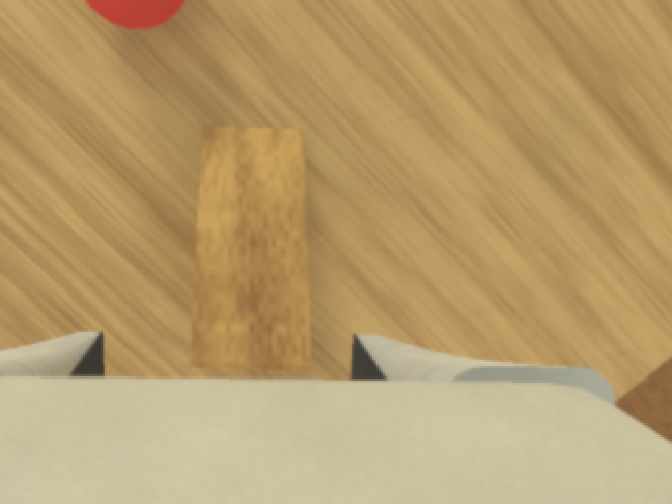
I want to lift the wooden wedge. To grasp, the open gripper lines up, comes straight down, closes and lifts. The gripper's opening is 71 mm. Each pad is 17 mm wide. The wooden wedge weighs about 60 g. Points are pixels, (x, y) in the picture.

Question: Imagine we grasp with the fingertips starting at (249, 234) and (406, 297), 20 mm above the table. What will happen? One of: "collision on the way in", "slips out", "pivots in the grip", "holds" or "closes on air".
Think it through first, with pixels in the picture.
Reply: Way in: a finger hits the wooden wedge at (241, 259).
Answer: collision on the way in
